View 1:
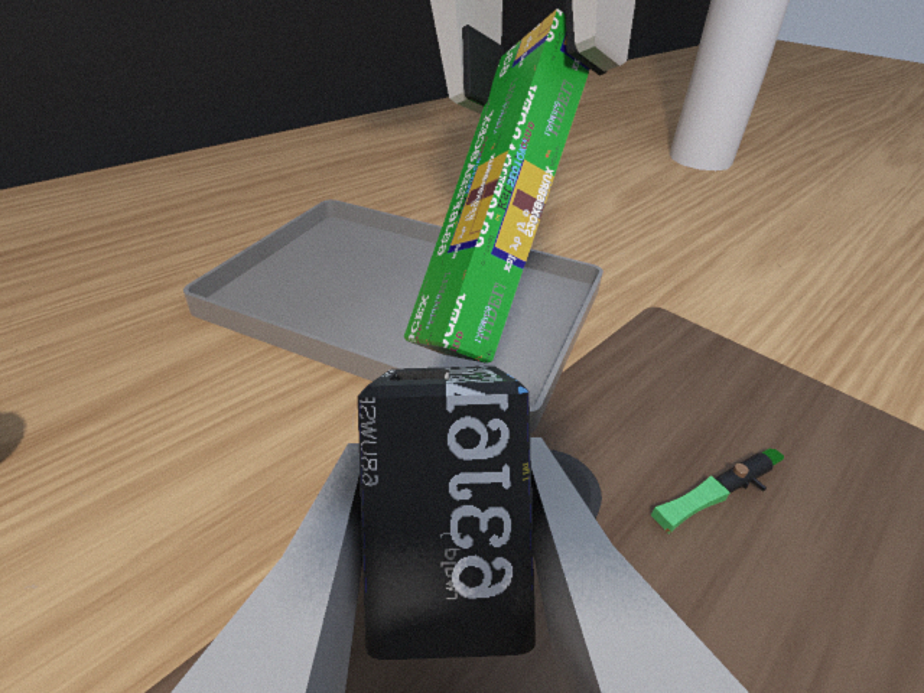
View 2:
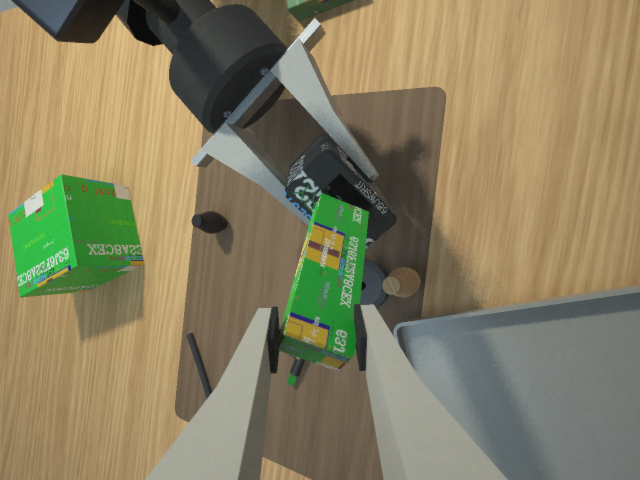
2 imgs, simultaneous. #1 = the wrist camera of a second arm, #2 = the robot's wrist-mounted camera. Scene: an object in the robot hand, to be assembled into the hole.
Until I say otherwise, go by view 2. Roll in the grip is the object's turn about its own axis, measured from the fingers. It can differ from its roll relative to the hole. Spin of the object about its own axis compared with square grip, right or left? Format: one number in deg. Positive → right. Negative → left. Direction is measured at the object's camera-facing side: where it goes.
+21.4
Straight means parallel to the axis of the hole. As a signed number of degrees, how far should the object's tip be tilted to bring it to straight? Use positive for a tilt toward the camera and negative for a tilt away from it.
-15.2°
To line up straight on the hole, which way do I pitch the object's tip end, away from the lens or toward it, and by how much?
Away from the lens, 15.2°
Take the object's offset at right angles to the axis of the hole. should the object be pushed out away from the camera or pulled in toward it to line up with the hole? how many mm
pulled in toward the camera, 3 mm
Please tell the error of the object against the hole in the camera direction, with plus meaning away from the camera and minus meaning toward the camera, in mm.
+3 mm
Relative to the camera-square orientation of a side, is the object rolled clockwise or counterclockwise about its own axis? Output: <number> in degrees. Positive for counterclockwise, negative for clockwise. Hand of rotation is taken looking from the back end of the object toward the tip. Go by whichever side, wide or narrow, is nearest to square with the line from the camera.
-14.3
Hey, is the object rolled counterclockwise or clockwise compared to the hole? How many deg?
23.7° counterclockwise
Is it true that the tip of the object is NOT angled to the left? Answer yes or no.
yes
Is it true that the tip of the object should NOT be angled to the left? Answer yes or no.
no
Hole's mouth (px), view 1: (421, 374)
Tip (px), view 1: (443, 351)
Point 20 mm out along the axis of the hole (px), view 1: (418, 294)
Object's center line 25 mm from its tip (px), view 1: (475, 258)
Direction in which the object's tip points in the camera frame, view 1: [-0.32, 0.94, -0.08]
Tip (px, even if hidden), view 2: (340, 210)
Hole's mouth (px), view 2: (347, 200)
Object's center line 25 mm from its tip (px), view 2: (334, 242)
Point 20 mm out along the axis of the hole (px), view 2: (351, 212)
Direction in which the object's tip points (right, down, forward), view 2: [0.18, -0.67, 0.72]
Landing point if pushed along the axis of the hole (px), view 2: (339, 207)
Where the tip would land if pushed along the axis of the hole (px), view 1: (444, 374)
